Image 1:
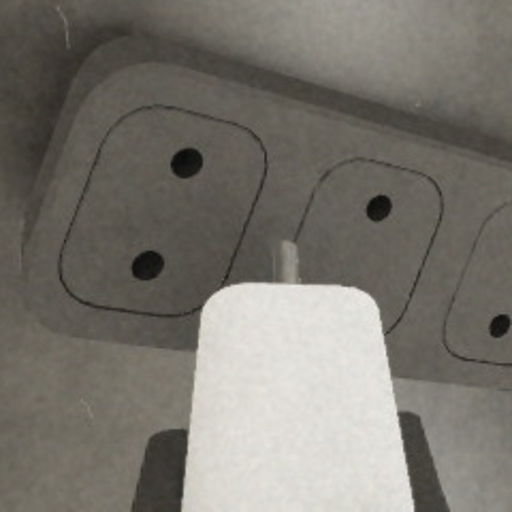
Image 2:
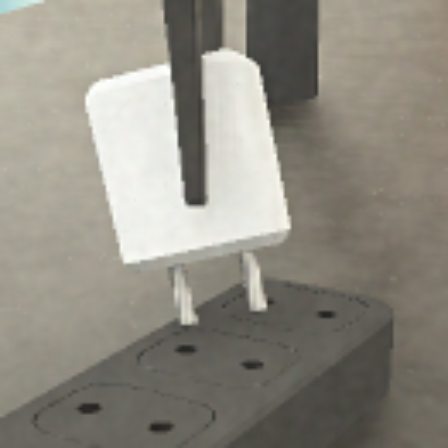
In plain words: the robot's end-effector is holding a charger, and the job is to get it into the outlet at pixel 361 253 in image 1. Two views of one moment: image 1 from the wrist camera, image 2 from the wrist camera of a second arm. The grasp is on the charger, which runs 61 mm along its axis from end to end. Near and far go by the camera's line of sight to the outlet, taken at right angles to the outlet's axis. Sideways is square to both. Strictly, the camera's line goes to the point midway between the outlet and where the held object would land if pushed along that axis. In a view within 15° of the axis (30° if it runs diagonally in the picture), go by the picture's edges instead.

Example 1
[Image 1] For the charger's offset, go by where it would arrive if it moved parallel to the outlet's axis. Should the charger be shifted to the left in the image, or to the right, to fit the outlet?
It should be shifted to the right.

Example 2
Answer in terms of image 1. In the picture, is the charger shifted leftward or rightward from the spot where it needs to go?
It's shifted leftward.

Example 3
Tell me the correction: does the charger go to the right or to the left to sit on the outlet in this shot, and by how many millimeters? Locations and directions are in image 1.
To the right, 15.9 millimeters

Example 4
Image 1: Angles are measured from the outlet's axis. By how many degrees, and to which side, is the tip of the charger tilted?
20° to the right

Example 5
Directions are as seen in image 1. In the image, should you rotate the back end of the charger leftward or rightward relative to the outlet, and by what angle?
Rightward, 20°

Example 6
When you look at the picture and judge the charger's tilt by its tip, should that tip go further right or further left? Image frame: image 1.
The tip should go further left.

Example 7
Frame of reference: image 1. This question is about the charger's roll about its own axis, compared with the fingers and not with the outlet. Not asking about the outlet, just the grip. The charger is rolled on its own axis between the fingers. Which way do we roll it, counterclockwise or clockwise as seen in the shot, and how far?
Counterclockwise, 7°

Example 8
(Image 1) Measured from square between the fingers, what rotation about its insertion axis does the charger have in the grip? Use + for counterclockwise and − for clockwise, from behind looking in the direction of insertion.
-7°

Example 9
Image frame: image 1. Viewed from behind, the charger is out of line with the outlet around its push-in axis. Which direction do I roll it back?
Clockwise

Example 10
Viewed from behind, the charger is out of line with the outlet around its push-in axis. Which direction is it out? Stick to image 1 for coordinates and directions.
Counterclockwise

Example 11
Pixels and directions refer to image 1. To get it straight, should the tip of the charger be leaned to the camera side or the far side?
Lean it 5° to the far side.

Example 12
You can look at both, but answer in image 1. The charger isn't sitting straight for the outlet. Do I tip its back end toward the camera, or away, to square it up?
Toward
